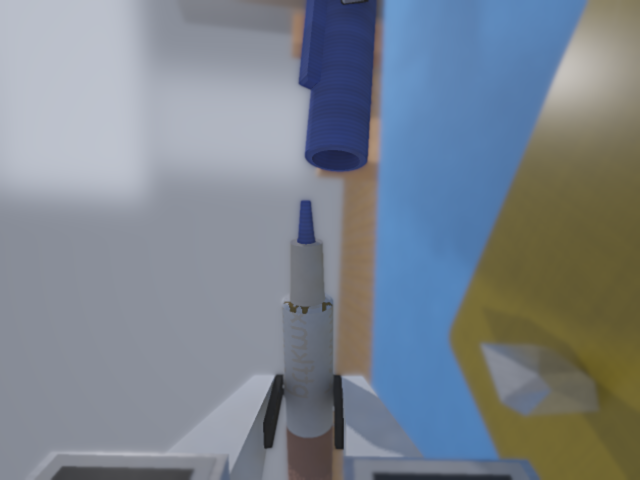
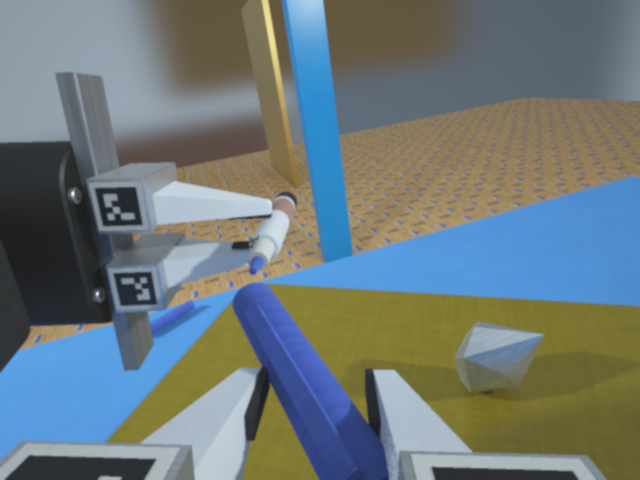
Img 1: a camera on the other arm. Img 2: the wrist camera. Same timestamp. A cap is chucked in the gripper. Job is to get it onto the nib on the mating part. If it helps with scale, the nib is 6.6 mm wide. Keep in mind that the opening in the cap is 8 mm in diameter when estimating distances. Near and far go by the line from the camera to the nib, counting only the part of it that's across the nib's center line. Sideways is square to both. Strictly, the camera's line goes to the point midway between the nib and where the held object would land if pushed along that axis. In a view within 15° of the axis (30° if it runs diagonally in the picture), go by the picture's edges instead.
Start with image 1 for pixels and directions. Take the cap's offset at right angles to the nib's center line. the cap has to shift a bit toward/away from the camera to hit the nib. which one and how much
toward, 0.8 mm
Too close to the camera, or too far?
Too far.
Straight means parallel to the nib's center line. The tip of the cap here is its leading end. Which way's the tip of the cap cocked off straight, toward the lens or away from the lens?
Toward
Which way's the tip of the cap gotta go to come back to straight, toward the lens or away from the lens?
Away
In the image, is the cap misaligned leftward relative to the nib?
No
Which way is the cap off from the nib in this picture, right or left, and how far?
Right, 5.1 mm
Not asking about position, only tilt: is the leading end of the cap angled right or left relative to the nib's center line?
Left
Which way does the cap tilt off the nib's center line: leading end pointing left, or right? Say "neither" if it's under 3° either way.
Left
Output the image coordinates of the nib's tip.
(305, 200)
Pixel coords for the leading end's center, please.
(335, 160)
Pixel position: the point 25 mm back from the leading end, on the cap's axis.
(345, 30)
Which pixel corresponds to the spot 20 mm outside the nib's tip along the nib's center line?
(303, 71)
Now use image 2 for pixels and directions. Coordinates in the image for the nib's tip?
(252, 271)
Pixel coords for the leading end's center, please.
(252, 300)
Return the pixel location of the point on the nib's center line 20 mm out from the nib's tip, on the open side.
(234, 310)
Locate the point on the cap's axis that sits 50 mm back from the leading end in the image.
(353, 465)
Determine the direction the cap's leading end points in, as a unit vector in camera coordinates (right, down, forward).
[-0.45, -0.36, 0.82]
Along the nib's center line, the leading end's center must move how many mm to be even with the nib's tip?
6.5 mm
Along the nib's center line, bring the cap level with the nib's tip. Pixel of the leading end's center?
(257, 288)
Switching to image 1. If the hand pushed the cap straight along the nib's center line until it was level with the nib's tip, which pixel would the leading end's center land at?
(335, 199)
